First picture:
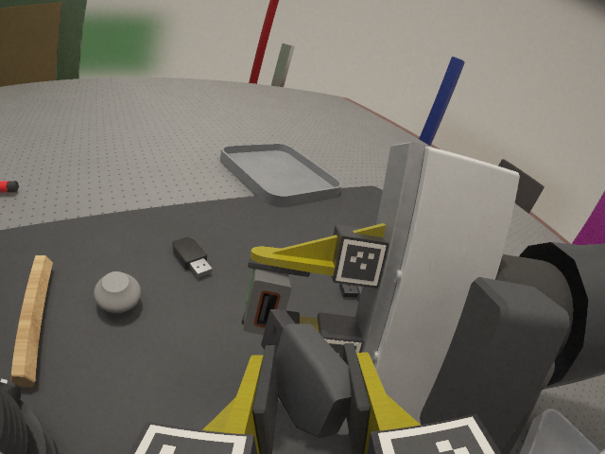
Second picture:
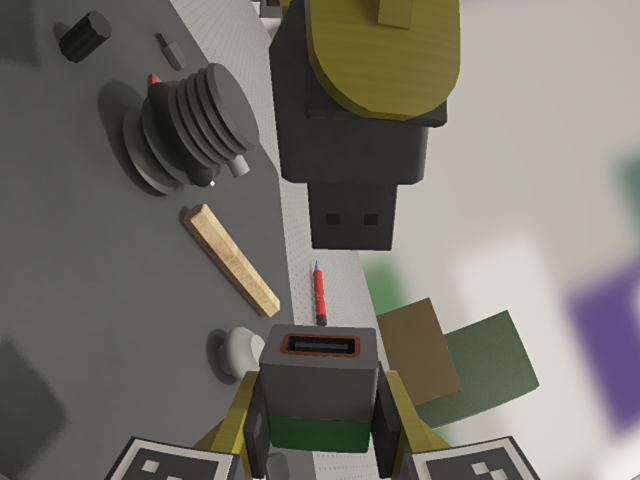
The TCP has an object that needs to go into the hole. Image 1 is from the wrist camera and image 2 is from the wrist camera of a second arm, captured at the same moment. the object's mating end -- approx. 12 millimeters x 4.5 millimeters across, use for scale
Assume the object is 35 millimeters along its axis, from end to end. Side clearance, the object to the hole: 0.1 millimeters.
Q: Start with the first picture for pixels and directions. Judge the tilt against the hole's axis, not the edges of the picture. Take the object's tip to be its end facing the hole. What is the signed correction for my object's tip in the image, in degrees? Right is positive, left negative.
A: 18°
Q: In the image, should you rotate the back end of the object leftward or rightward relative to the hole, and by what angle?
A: Leftward, 18°
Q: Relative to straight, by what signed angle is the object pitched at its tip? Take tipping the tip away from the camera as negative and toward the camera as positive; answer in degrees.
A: +5°
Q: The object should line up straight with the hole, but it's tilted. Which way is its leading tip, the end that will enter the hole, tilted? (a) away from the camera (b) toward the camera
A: b
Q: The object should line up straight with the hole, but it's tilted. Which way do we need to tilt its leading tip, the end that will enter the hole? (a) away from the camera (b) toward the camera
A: a
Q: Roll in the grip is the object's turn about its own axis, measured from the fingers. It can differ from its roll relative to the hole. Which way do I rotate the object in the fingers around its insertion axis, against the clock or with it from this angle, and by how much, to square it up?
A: Against the clock, 19°
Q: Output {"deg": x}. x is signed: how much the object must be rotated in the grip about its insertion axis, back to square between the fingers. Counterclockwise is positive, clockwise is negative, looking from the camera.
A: {"deg": 19}
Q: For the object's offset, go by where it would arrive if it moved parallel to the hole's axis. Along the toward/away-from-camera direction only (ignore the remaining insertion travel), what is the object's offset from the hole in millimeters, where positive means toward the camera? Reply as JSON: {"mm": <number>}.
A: {"mm": 4.8}
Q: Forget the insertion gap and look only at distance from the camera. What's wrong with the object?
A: Too close to the camera.
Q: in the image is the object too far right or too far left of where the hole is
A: too far right
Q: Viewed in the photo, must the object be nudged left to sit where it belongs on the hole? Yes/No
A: Yes
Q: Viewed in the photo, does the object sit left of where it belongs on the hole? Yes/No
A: No
